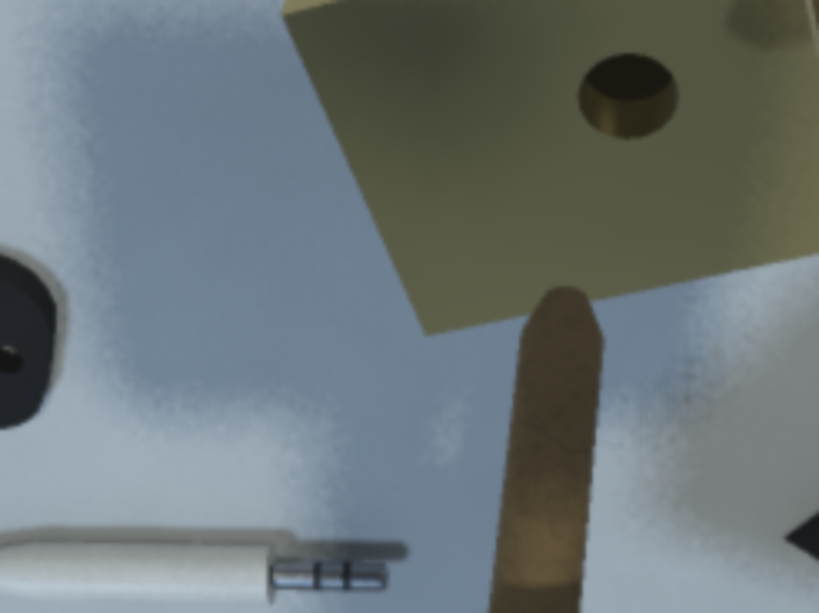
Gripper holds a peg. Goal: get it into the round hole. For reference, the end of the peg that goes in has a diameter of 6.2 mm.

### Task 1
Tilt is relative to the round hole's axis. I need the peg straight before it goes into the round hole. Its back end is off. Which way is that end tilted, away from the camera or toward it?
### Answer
Away from the camera.
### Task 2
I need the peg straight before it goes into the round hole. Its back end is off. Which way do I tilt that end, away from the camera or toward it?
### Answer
Toward the camera.
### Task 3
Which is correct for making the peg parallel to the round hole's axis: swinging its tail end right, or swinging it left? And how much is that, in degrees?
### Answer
Right, 2°
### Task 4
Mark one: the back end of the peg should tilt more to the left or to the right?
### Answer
right
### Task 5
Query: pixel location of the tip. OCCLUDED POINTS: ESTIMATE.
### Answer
(566, 301)
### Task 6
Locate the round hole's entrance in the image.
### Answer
(628, 97)
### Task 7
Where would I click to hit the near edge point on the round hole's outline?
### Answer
(630, 53)
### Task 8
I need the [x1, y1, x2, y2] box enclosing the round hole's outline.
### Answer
[578, 53, 678, 138]
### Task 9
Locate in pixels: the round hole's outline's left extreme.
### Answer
(578, 95)
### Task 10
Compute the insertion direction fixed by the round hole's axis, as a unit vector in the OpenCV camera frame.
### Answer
[0.08, -0.78, 0.62]
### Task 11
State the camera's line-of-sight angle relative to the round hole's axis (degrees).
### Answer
35°
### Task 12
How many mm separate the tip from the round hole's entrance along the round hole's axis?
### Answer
25.6 mm
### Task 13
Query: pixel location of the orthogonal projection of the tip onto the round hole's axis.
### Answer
(621, 302)
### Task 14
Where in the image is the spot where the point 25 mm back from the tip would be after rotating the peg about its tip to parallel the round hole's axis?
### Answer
(550, 548)
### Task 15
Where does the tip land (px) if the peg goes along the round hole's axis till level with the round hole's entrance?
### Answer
(578, 96)
